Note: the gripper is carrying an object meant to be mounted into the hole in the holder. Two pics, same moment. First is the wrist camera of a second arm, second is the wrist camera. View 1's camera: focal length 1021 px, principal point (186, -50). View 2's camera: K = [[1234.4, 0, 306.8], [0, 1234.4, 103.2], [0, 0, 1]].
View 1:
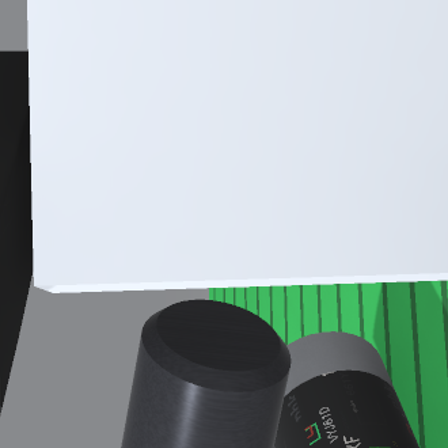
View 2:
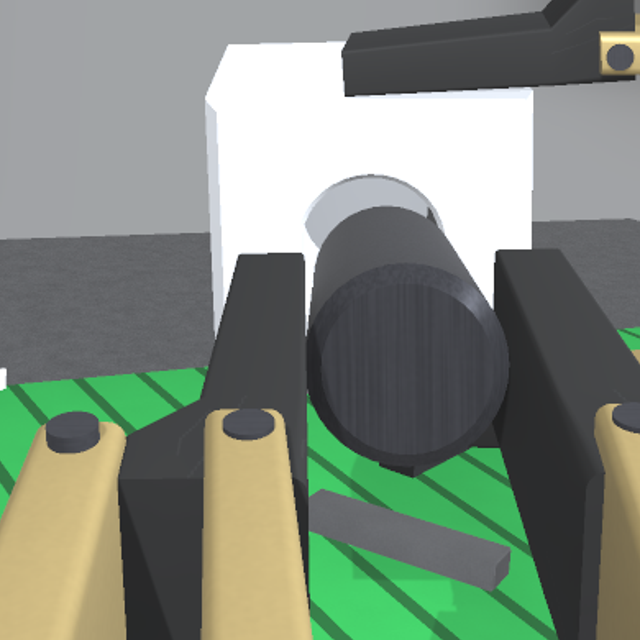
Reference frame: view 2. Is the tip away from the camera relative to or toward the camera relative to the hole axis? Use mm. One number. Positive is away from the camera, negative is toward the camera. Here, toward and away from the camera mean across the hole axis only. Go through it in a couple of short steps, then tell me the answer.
View 2: tip at (386, 276), hole at (371, 246)
View 1: tip at (218, 333), hole at (230, 198)
Let g be the gap along the axis, d the offset away from view 2's camera, and s the offset to the right in view 2
s ≈ 1.7 mm
In view 2 it looks 5.1 mm out along the axis: 0.31 g + 0.95 d - 0.01 s = 5.1
In view 1 it looks 20.2 mm out along the axis: 0.92 g + 0.01 d + 0.4 s = 20.2
Solving: g = 21.2 mm, d = -1.5 mm
Answer: -1.5
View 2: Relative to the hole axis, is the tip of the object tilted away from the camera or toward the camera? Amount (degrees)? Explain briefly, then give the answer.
Tip at (386, 276)
50 mm back along its center line: (402, 346)
If it were straight, that would be at (410, 411)
The difference has a component of 63.2 px toward the camera
At about 7.65 px/mm, that's 63.2 / 7.65 = 8.3 mm
Its rear end leans asin(8.3 / 50) = 10° that way, so its tip points away from the camera
Answer: away, 10°
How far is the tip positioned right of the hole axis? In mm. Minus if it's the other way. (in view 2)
1.7
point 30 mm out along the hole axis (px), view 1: (228, 378)
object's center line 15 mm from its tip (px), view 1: (201, 419)
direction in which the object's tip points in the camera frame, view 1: [0.17, -0.97, -0.17]
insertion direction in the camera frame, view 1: [0.00, -0.99, -0.17]
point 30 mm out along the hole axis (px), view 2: (380, 306)
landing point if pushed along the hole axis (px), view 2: (378, 237)
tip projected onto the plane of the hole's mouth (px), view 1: (219, 203)
